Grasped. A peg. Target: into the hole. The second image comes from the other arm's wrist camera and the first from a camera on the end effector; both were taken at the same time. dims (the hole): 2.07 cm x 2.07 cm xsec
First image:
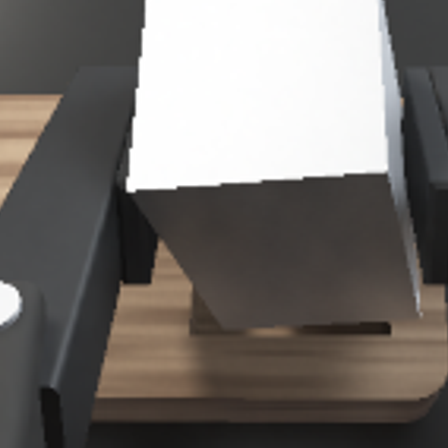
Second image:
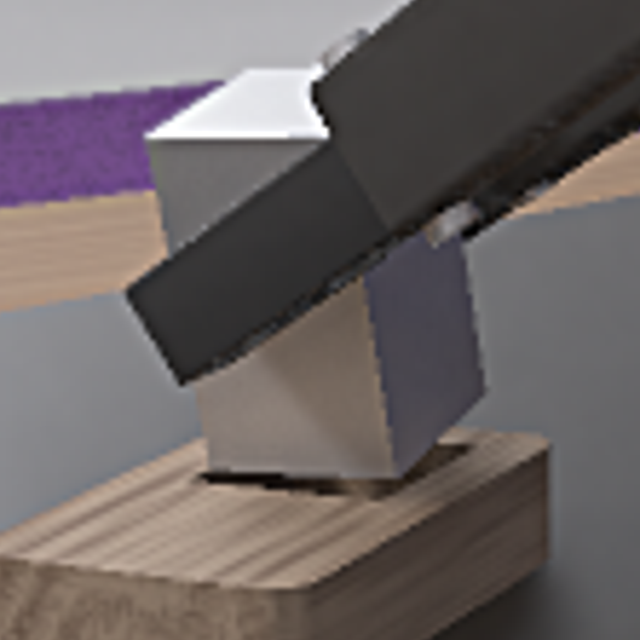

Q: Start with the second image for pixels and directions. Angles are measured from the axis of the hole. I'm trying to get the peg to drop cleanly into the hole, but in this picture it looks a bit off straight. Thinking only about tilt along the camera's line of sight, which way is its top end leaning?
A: Toward the camera
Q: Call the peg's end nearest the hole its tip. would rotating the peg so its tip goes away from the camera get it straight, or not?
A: no
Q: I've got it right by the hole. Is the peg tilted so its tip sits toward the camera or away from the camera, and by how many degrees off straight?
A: Tip away from the camera, 8°
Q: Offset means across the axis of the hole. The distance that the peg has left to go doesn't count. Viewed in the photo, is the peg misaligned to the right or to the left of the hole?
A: Right
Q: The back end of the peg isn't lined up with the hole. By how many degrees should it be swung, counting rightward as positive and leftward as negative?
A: +7°
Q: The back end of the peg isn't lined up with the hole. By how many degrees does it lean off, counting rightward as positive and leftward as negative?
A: -7°
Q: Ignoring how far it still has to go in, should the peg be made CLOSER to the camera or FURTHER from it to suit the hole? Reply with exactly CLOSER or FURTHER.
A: CLOSER
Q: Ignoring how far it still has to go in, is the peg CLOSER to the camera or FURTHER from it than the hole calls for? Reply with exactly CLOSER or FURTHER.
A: FURTHER
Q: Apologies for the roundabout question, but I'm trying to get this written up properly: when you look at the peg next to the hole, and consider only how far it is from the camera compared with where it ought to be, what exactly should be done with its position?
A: Move it closer to the camera
